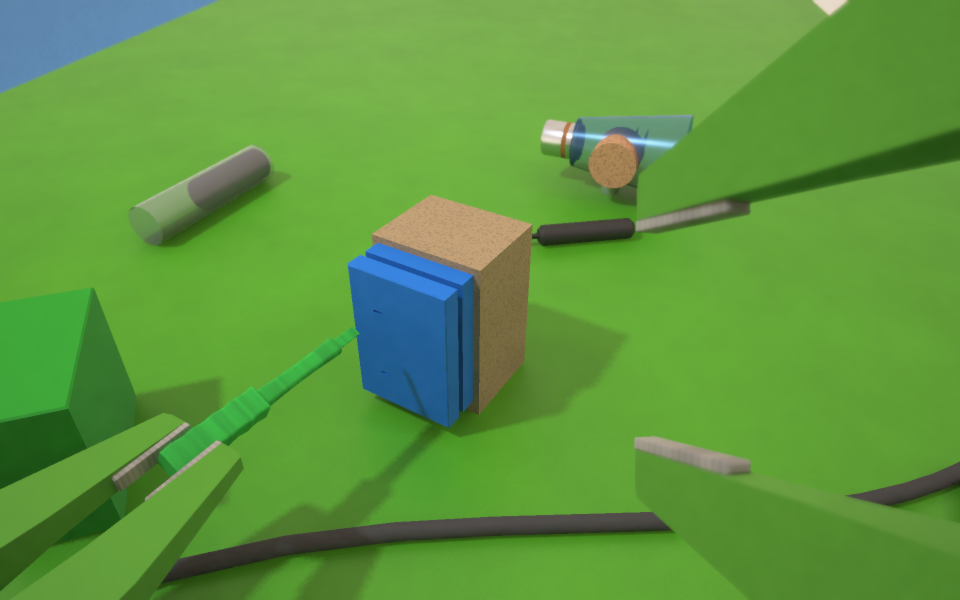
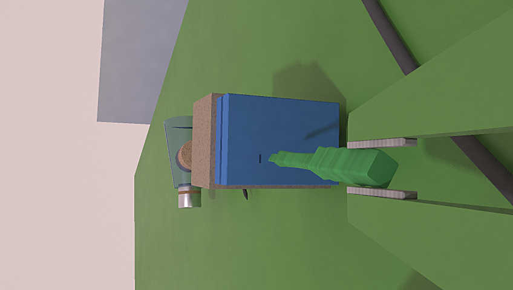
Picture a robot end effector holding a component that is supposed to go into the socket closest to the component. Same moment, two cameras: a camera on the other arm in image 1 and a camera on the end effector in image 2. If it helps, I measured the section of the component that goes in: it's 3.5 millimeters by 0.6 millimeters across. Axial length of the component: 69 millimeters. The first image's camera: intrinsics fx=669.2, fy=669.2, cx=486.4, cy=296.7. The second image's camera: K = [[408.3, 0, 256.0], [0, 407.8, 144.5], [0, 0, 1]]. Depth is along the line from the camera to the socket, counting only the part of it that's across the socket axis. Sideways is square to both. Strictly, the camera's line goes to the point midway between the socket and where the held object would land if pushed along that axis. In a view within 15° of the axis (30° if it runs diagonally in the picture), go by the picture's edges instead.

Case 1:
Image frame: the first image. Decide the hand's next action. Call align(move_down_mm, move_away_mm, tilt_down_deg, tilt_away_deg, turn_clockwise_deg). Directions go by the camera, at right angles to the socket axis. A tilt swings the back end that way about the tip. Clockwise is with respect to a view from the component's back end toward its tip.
align(-0.1, 0.6, 2, -2, -31)
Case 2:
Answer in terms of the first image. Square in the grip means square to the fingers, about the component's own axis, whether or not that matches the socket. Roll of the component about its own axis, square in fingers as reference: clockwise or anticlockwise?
Clockwise
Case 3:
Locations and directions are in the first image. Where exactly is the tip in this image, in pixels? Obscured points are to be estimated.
(355, 330)
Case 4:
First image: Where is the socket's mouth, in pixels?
(378, 312)
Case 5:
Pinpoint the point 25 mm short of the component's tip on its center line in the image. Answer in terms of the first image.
(298, 372)
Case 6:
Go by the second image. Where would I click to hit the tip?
(270, 157)
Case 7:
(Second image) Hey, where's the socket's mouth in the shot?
(260, 158)
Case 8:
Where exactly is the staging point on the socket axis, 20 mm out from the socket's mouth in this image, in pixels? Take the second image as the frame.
(280, 158)
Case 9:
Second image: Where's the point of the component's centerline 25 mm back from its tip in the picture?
(299, 160)
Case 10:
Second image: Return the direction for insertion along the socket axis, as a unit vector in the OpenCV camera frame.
[-0.38, 0.04, 0.93]
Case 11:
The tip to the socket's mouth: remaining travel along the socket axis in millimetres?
12.0 mm
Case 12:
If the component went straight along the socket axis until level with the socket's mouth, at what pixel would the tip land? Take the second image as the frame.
(259, 157)
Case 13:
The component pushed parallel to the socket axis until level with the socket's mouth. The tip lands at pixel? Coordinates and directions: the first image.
(378, 311)
